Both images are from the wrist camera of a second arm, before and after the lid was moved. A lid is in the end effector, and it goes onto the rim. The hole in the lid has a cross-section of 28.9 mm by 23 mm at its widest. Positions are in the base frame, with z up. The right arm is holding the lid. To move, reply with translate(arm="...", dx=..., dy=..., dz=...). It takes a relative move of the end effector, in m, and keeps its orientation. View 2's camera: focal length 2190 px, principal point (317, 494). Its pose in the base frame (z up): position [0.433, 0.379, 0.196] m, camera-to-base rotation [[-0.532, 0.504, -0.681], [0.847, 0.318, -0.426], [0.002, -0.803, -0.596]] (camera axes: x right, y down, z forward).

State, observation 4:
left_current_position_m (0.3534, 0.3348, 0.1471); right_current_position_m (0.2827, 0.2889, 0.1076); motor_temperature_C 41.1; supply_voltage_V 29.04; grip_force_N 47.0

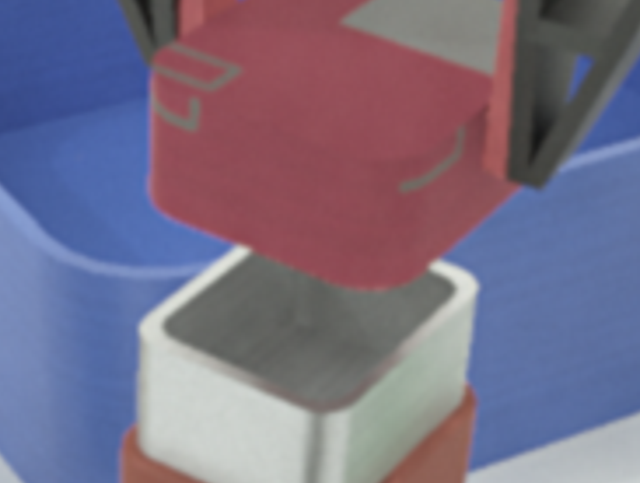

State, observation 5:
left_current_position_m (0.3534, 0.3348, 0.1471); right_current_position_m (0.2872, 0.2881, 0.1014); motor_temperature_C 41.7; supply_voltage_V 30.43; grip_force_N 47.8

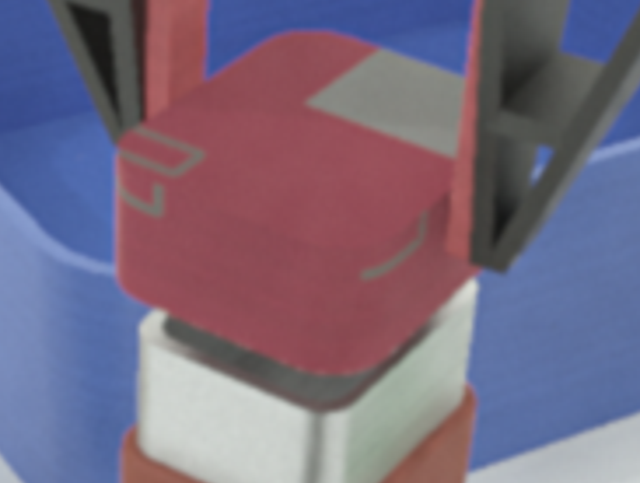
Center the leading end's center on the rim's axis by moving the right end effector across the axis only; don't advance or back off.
translate(arm="right", dx=-0.0002, dy=-0.0003, dz=0.0000)
